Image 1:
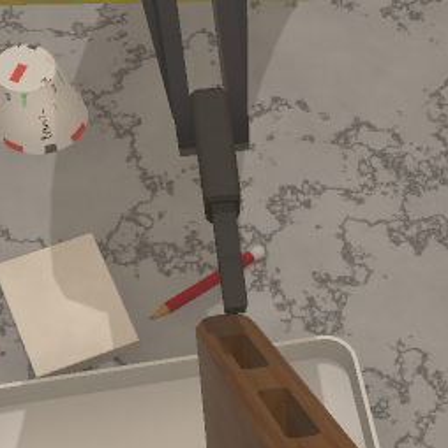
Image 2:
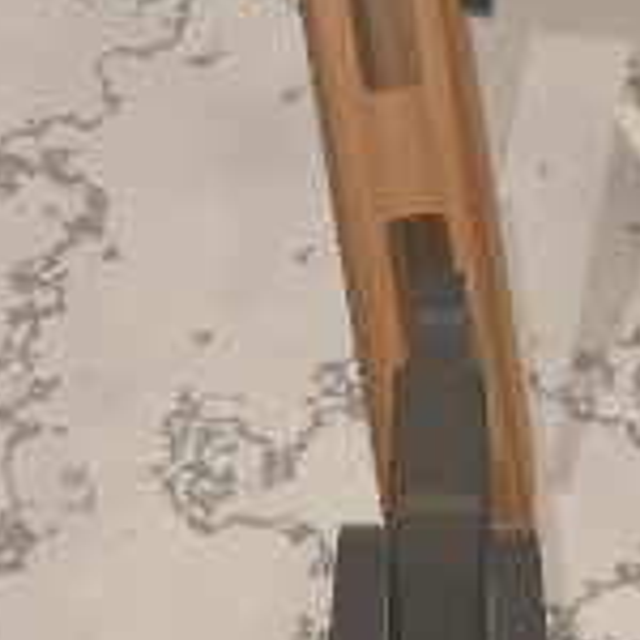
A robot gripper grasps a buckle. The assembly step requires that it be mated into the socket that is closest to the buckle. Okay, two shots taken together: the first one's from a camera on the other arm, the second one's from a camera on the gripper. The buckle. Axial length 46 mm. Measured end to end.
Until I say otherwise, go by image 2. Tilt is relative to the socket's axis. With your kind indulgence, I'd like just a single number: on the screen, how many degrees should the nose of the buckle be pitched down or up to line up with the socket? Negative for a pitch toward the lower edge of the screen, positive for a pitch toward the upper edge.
-21°
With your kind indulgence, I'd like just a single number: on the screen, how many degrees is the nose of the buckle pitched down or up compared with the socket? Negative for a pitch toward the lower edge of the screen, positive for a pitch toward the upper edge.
+21°
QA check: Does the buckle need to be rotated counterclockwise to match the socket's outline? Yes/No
Yes
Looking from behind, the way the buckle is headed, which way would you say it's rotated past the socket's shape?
Clockwise.
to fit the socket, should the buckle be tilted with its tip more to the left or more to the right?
right
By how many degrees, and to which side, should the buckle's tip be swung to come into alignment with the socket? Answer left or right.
3 degrees, right
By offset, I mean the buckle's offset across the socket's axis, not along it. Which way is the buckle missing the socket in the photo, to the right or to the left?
It's missing it to the right.
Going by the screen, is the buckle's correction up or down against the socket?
The correction is up on the screen.
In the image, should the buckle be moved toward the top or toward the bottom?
Top
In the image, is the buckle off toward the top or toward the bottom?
Bottom
